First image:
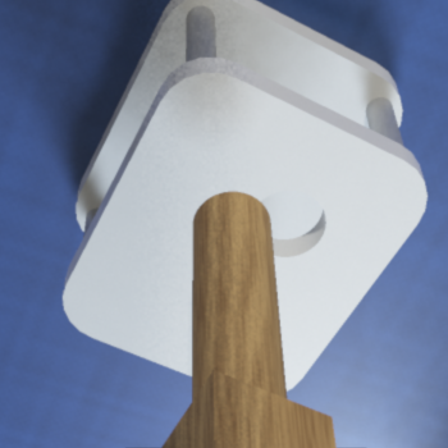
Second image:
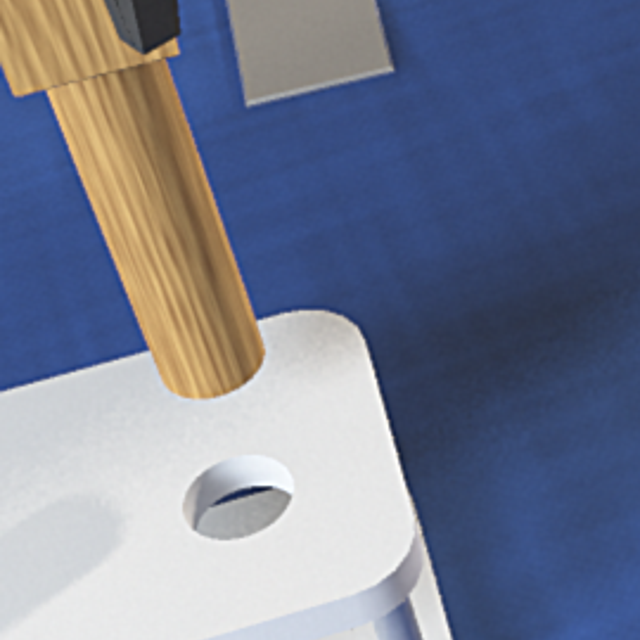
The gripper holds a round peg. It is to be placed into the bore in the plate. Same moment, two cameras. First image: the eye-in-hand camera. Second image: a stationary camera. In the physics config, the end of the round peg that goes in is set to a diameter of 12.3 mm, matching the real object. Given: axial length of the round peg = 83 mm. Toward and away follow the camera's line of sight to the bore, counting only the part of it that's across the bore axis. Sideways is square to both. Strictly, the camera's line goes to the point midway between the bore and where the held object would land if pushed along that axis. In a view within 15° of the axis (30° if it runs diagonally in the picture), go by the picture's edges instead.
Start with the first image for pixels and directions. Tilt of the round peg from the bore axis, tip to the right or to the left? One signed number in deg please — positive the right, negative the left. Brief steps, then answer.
Tip at x=231, y=226
30 mm back along its center line: x=237, y=345
If it were straight, that would be at x=237, y=345
The difference has a component of 0.0 px to the left
At about 7.32 px/mm, that's 0.0 / 7.32 = 0.0 mm
Its rear end leans asin(0.0 / 30) = 0° that way
=> 0

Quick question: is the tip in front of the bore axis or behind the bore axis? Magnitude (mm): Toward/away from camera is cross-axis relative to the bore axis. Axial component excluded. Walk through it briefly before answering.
The first image: tip at x=231, y=226, bore at x=287, y=224
The second image: tip at x=212, y=360, bore at x=238, y=496
Let g be the gap along the axis, d the offset away from the first image's camera, and s the offset to the right in the first image
s ≈ -9.0 mm
In the first image it looks -0.9 mm out along the axis: 0.54 g + 0.84 d + 0.04 s = -0.9
In the second image it looks 15.9 mm out along the axis: 0.7 g - 0.32 d - 0.64 s = 15.9
Solving: g = 11.0 mm, d = -7.7 mm
=> 7.7 mm in front

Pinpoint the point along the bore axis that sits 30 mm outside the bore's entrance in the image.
x=299, y=334

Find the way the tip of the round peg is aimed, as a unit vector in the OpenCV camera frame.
[0.00, -0.69, 0.72]

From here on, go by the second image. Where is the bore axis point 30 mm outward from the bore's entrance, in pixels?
x=167, y=314

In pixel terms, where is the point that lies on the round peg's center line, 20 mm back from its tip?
x=165, y=234

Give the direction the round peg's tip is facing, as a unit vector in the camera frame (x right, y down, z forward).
[0.09, 0.70, 0.71]

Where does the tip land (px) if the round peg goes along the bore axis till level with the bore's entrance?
x=236, y=424

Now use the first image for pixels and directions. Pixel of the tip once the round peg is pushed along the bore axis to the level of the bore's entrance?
x=230, y=189
